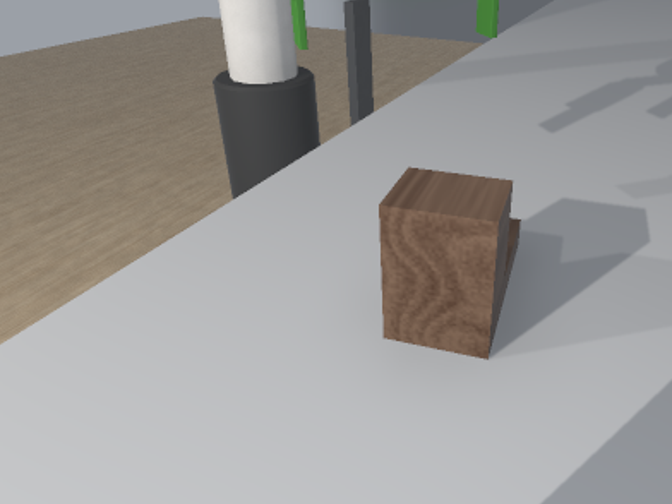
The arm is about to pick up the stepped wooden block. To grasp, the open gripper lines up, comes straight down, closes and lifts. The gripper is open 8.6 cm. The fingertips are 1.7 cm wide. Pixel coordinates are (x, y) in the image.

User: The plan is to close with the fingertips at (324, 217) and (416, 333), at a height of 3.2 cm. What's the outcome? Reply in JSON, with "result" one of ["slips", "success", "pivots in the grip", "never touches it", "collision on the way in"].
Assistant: {"result": "slips"}
